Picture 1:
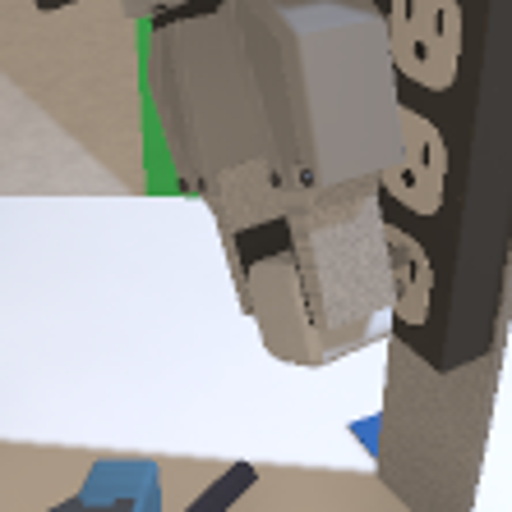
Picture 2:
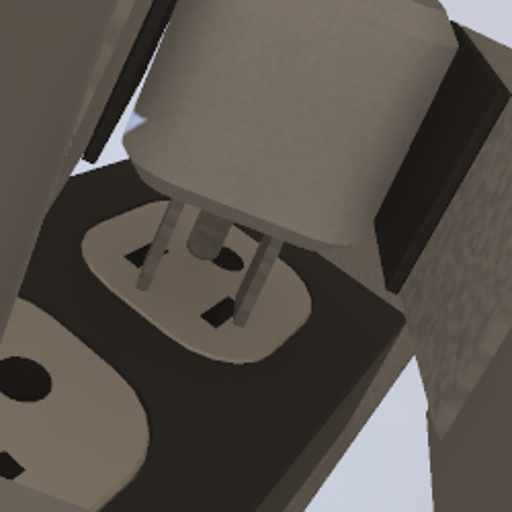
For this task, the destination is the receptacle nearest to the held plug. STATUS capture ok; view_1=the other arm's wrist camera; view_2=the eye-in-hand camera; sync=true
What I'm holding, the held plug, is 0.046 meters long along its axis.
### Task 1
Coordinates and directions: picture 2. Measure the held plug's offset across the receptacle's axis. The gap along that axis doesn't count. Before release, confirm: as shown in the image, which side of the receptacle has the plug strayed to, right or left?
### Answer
Left
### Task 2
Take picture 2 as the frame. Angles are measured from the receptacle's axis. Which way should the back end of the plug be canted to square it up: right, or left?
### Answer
It should be canted right.
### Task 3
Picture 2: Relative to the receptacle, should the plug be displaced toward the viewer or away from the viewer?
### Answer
Away from the viewer
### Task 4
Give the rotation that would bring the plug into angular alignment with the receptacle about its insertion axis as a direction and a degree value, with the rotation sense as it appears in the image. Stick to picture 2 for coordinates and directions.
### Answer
clockwise 26.7 deg
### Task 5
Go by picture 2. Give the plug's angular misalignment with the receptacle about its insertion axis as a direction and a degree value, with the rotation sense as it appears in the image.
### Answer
anticlockwise 26.7 deg
